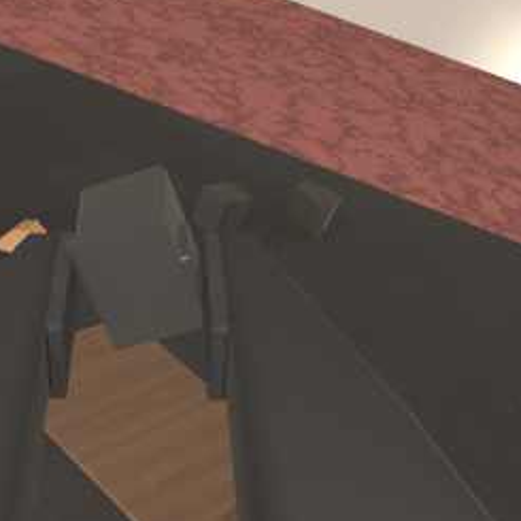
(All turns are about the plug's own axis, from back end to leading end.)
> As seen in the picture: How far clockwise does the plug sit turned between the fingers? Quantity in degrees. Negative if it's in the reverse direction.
-20
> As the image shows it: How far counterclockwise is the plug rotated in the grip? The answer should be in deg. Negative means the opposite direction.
20
